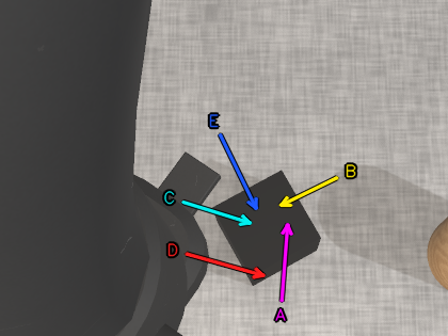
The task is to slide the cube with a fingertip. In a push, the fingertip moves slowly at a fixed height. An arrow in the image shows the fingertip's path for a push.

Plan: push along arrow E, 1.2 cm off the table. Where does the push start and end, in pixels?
From (220, 135) to (256, 208)

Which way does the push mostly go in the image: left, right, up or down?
down

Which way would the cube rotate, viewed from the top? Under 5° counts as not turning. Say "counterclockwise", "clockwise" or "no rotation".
no rotation
